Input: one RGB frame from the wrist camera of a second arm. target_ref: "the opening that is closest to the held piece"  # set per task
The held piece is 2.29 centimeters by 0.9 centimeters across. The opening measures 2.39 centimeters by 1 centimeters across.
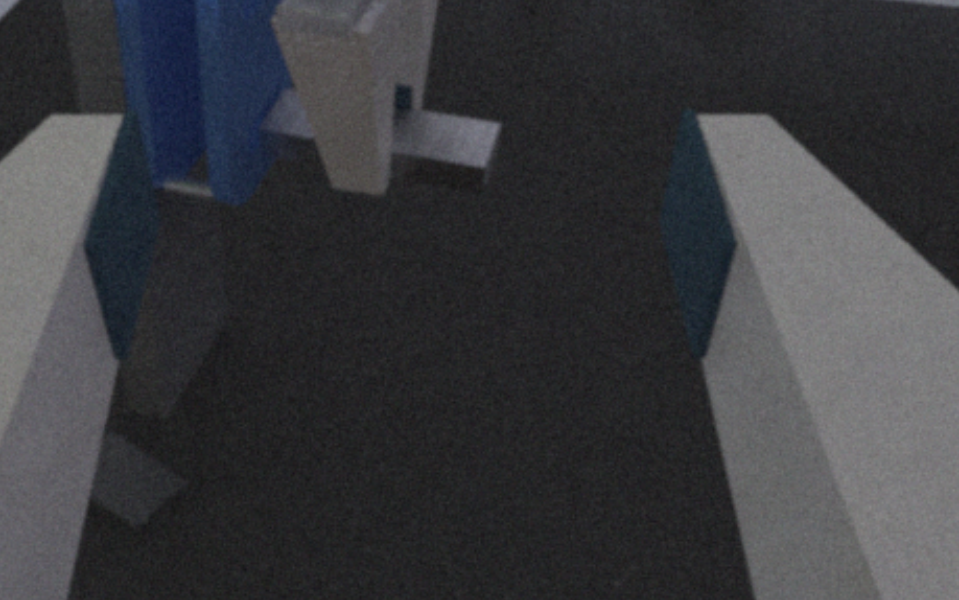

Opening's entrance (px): (264, 122)

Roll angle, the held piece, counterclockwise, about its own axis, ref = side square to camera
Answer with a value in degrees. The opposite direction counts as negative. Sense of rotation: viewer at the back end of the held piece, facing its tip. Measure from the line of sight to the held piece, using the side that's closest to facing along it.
35
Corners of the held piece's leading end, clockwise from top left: (285, 88), (286, 114), (259, 155), (258, 129)

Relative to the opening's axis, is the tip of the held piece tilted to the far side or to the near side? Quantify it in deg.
1 degree to the near side
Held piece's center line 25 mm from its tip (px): (354, 134)
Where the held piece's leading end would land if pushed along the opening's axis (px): (265, 119)

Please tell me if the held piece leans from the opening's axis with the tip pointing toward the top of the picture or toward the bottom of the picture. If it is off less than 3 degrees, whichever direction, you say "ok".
ok
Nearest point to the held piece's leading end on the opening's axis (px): (271, 124)
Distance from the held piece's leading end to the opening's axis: 0.9 mm
